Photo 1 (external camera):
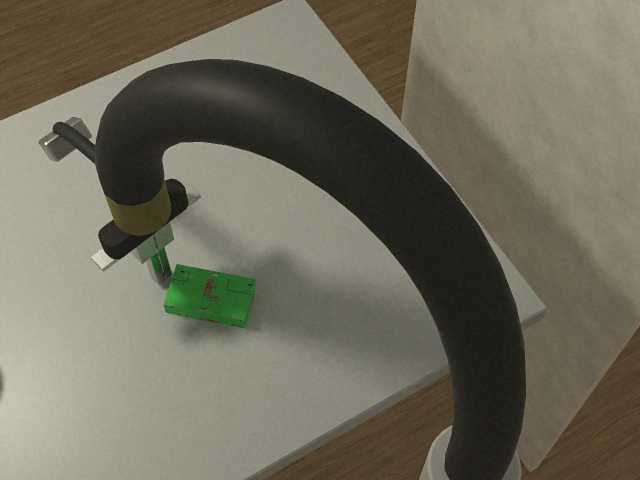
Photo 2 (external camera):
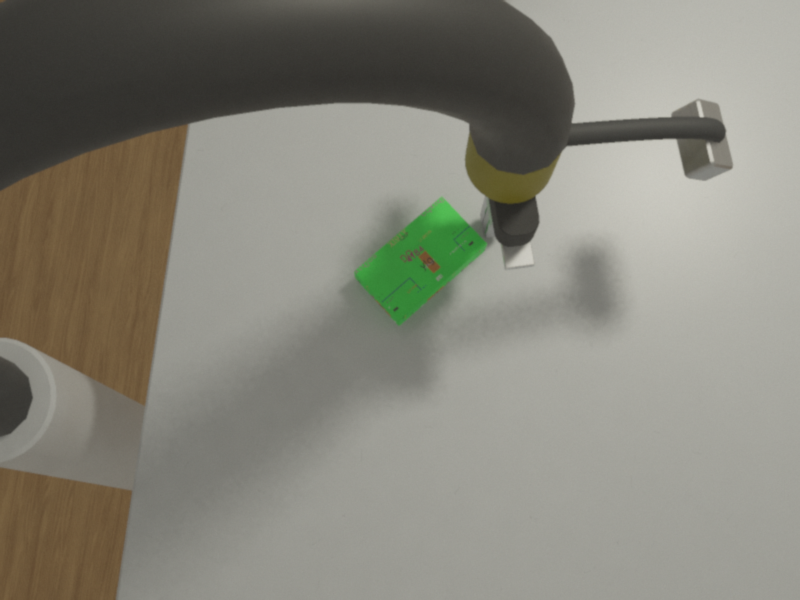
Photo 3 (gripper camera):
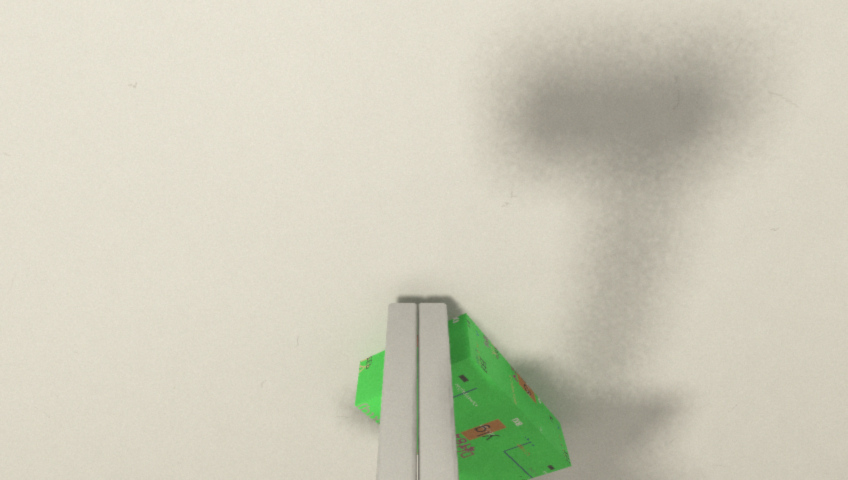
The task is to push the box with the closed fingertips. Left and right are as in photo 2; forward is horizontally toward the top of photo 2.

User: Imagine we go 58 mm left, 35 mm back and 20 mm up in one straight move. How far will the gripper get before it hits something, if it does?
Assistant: About 6 mm
